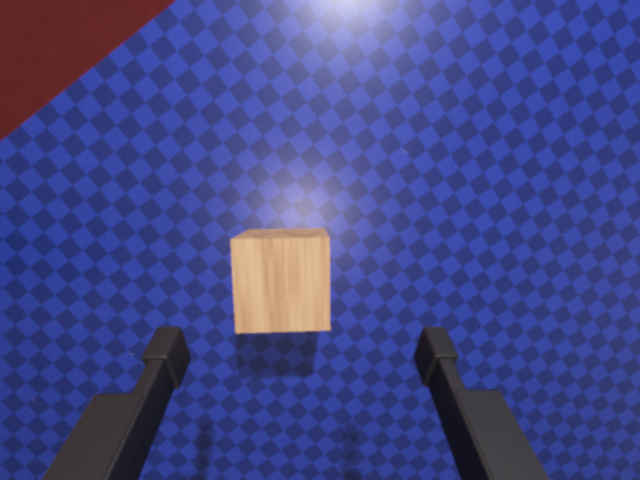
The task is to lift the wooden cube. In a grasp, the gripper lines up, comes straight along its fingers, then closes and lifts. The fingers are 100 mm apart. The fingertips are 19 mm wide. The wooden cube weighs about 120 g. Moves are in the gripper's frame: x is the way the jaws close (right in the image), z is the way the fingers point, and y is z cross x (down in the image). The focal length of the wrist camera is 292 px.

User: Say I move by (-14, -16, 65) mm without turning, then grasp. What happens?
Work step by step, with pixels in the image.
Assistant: Open fingertips: (195, 231) and (366, 233)
Their height above the table: 59 mm
Way in: clear.
The fingers overlap it by 4 mm from their tips.
Width at the pads: 58 mm
Once gripped, the pads press on it head-on.
Weight: about 120 g
Center of mass: (285, 273)
The pads can hold that.
Answer: It's held firmly, and lifts cleanly.

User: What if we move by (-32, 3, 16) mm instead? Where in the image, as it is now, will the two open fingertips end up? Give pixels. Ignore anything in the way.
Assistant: (132, 318) and (342, 318)
